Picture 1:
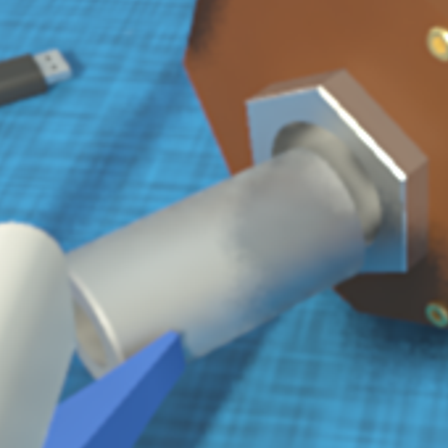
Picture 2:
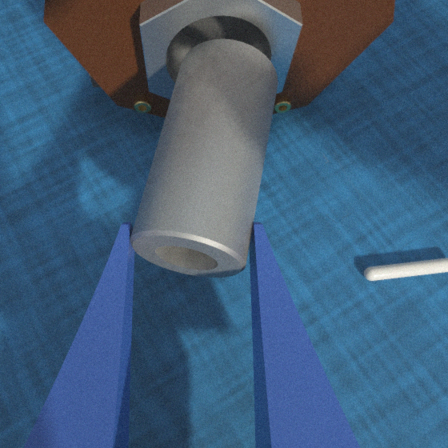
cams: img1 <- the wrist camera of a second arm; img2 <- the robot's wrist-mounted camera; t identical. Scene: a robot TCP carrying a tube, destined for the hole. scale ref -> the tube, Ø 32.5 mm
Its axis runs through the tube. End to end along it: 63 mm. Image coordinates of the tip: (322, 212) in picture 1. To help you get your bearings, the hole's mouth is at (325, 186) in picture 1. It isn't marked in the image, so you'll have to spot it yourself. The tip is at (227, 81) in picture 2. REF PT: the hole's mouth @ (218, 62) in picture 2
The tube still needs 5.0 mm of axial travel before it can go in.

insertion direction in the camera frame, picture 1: [0.62, -0.58, 0.54]
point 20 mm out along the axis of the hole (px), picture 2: (219, 113)
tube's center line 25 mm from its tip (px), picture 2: (213, 144)
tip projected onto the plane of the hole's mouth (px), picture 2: (227, 69)
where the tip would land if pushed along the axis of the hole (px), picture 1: (336, 202)

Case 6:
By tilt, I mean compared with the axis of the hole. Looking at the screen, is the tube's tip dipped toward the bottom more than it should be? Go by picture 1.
Yes

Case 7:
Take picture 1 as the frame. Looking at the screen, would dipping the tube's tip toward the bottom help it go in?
No

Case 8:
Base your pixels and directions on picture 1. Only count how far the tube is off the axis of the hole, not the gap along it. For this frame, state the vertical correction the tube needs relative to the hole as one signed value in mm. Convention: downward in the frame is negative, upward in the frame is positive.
+4.4 mm

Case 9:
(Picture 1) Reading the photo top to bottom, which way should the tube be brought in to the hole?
Toward the top

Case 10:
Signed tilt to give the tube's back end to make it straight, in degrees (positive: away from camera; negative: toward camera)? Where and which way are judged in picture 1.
-7.7°

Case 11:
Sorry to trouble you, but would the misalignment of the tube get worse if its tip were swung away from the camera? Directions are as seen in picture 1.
No
